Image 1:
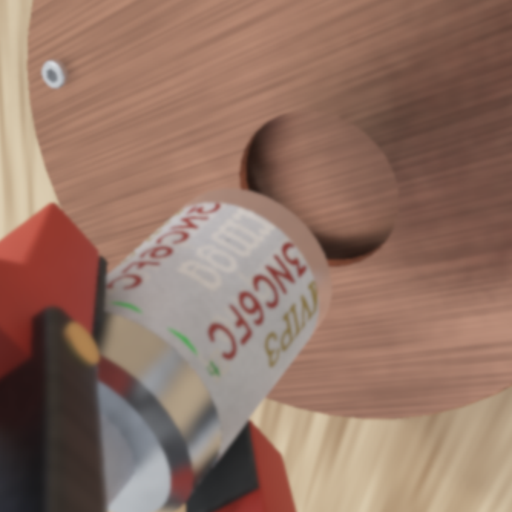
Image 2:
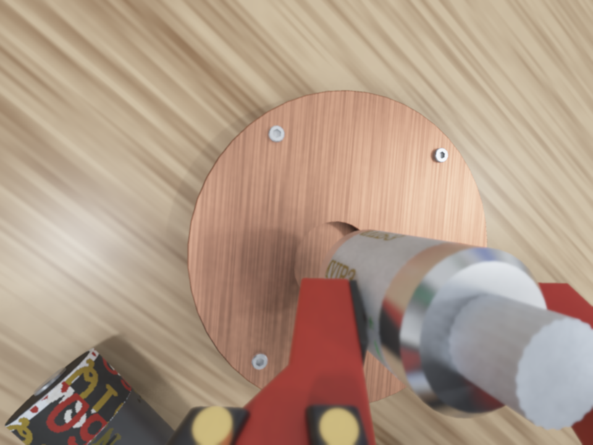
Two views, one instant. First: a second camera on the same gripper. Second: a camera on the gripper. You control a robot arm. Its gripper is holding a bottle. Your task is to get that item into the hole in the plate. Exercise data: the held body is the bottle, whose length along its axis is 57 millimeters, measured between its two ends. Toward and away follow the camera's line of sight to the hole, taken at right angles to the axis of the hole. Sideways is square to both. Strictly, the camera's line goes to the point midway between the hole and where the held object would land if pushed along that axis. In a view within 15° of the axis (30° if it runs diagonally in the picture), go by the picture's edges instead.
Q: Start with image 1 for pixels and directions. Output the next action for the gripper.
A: It's lined up and straight, so guide it straight in.
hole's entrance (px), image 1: (315, 192)
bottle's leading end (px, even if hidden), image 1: (253, 264)
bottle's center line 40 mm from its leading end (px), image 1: (112, 417)
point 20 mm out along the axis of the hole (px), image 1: (264, 247)
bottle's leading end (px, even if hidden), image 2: (363, 278)
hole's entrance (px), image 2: (335, 263)
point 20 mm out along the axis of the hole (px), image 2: (358, 275)
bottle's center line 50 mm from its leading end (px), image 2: (511, 349)
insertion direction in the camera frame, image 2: [-0.24, -0.05, 0.97]
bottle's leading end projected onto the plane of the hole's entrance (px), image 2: (333, 263)
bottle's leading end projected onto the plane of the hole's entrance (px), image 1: (316, 195)
